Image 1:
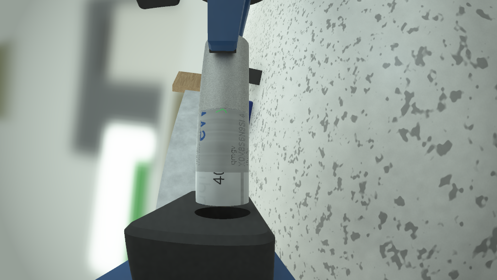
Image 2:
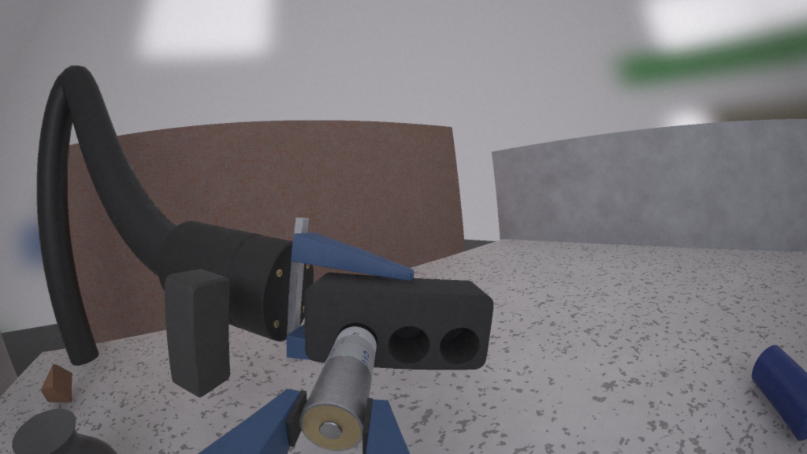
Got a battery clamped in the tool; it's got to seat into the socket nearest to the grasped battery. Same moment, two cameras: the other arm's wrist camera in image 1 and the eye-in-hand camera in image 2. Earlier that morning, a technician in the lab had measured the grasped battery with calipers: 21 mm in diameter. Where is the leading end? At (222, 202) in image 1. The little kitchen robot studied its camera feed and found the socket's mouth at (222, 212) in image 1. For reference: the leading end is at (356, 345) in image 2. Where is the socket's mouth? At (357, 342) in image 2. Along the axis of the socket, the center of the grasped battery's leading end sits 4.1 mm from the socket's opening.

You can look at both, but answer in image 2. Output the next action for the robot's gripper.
It's lined up and straight, so push it straight in.
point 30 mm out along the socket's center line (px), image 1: (222, 137)
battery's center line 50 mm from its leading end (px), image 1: (224, 82)
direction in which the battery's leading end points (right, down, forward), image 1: [0.00, 0.99, -0.15]
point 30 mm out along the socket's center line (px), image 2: (349, 367)
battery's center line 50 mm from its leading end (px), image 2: (340, 396)
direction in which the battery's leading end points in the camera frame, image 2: [-0.03, -0.03, 1.00]
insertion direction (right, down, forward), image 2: [-0.03, -0.03, 1.00]
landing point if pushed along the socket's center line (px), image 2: (357, 342)
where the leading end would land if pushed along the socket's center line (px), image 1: (222, 212)
